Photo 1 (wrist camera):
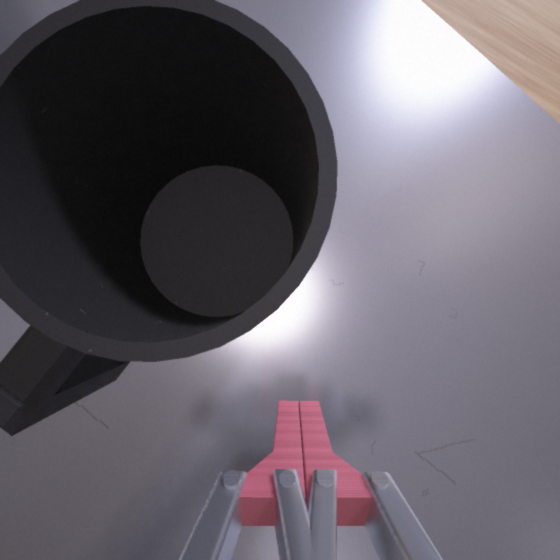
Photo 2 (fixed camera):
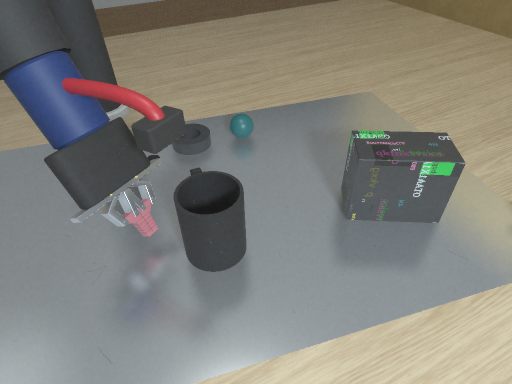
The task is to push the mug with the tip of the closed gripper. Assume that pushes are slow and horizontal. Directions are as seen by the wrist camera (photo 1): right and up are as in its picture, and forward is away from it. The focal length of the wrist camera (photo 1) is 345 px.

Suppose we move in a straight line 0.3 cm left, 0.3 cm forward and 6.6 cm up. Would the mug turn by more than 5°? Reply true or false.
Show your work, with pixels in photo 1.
The push goes from (297, 414) to (290, 235).
In photo 1, it goes mostly up.
The center of mass is at (189, 239). Projected to the push's height, it's at (200, 247).
The push's line passes right of the center of mass.
Pushing up, right of the center of mass, turns it counterclockwise.
Answer: true

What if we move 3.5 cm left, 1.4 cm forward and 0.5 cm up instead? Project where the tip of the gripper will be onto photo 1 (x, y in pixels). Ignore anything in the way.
(210, 387)

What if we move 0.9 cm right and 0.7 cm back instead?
(324, 422)

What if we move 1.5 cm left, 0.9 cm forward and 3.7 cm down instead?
(258, 500)
